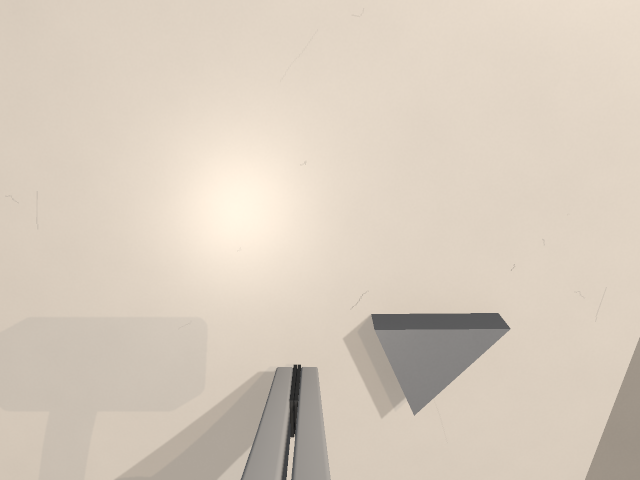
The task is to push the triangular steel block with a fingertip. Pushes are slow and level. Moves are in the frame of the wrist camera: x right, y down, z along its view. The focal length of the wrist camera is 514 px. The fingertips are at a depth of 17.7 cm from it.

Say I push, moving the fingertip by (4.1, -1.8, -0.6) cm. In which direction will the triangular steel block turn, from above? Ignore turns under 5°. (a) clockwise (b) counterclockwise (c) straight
a

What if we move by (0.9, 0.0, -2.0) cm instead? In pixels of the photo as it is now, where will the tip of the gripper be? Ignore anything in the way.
(324, 399)

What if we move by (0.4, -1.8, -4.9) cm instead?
(307, 361)

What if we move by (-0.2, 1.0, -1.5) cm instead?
(288, 424)
